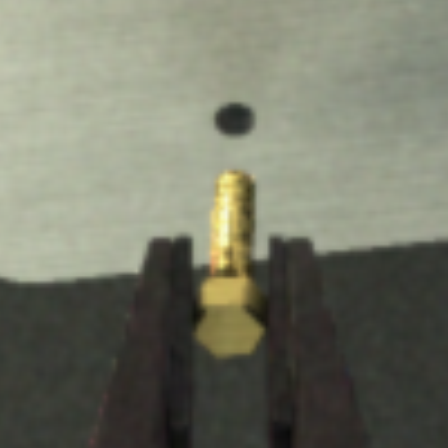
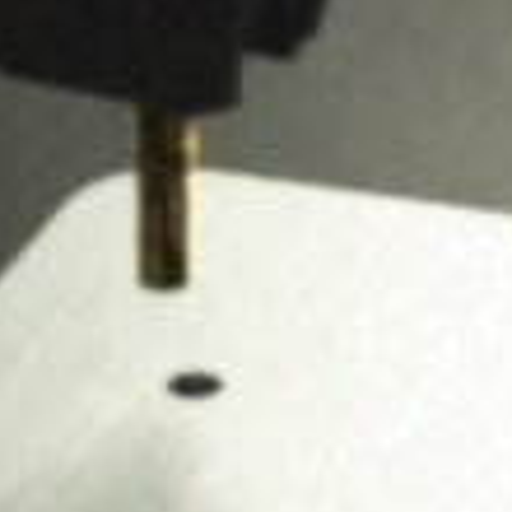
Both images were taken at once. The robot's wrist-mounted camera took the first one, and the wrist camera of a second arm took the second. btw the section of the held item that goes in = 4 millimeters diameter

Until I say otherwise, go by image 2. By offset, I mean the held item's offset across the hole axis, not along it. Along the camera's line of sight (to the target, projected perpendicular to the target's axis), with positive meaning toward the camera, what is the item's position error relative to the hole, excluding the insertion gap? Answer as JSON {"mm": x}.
{"mm": -1.1}
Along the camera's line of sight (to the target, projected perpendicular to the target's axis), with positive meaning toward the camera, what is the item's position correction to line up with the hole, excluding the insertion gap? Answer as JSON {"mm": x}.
{"mm": 1.1}
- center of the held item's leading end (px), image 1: (235, 185)
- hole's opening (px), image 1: (235, 120)
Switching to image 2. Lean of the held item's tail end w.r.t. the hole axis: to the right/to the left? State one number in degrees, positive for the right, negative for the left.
1
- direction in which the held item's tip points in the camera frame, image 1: [0.03, -0.64, 0.77]
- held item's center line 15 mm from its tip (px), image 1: (230, 290)
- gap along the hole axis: 7.4 mm
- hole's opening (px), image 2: (195, 385)
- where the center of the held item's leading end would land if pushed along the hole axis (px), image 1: (235, 138)
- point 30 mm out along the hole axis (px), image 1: (235, 332)
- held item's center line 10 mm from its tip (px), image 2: (163, 147)
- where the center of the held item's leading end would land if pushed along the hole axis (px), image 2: (166, 378)
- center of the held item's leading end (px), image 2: (163, 282)
